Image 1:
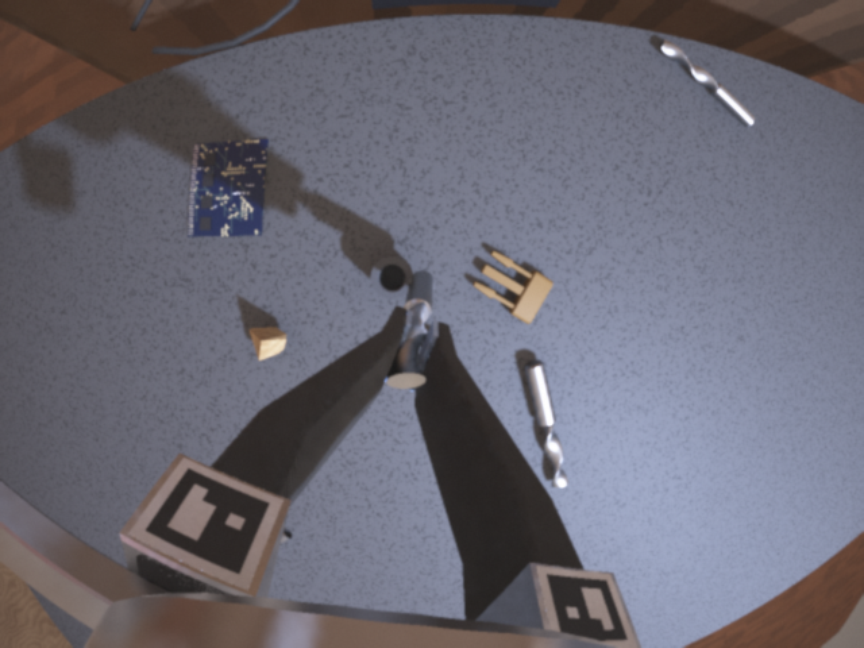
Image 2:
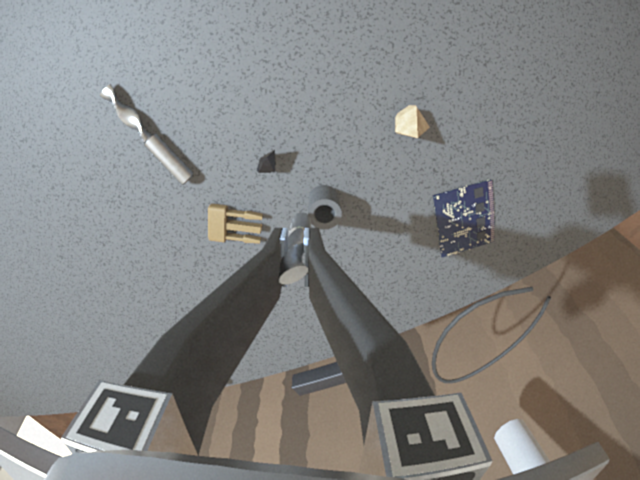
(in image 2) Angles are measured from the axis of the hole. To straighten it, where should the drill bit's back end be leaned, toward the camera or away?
It should be leaned away from the camera.
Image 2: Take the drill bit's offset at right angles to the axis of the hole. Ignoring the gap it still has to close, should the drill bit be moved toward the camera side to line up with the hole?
Yes
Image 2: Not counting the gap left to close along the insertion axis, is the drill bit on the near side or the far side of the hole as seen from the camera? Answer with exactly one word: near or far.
far
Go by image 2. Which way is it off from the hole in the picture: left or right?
Left
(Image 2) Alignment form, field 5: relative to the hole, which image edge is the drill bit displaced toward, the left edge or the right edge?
Left edge
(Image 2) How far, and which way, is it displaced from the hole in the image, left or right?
16 mm left
